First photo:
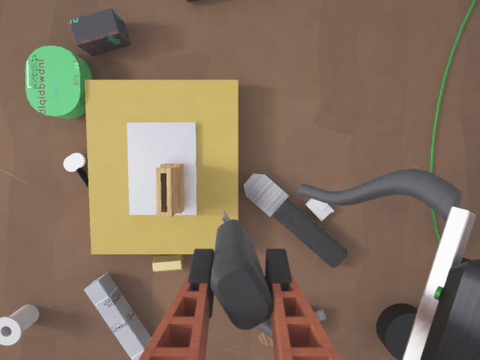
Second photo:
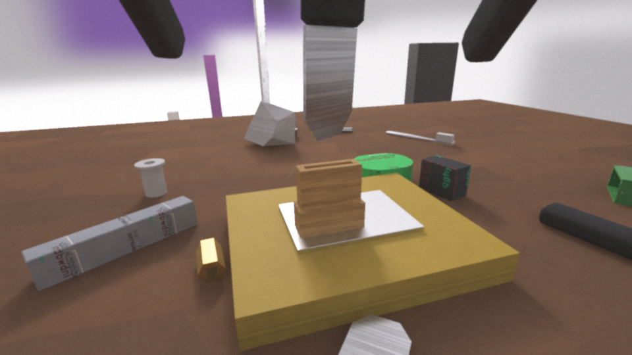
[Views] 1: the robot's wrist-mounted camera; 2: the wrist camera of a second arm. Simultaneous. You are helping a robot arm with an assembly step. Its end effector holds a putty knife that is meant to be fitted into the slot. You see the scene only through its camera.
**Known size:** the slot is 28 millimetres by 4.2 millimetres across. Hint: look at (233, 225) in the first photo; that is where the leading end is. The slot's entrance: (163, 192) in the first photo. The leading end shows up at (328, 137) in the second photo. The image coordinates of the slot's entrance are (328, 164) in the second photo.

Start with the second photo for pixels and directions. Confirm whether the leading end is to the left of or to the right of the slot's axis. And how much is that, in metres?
0.000 m
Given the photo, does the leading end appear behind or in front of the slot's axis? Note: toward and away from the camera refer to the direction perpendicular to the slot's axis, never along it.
in front
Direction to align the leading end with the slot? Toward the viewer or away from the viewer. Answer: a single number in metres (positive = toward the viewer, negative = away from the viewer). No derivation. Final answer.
-0.053
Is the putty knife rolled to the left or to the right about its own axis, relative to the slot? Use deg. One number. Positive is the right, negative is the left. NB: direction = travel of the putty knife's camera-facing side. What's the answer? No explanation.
30
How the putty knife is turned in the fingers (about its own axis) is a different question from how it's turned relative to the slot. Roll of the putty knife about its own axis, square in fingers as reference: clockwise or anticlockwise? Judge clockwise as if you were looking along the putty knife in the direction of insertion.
anticlockwise
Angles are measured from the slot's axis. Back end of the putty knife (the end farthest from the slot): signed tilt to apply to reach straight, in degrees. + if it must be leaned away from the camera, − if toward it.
2°
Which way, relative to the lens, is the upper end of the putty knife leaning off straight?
Toward the lens
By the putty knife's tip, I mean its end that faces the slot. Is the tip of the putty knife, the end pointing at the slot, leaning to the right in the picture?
No
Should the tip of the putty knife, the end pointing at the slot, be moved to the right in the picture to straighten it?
Yes
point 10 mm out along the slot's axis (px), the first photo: (160, 194)
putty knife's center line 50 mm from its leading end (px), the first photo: (235, 245)
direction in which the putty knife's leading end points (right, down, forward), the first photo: [-0.05, -0.05, 1.00]
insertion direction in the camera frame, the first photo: [0.00, -0.08, 1.00]
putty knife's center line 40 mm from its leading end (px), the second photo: (332, 14)
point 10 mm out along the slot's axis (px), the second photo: (328, 147)
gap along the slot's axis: 0.029 m
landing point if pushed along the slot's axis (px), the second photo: (328, 208)
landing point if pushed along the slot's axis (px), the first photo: (234, 216)
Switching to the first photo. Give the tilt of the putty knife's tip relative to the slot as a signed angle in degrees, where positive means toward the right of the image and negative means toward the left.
-3°
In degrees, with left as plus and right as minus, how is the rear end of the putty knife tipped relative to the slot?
-3°
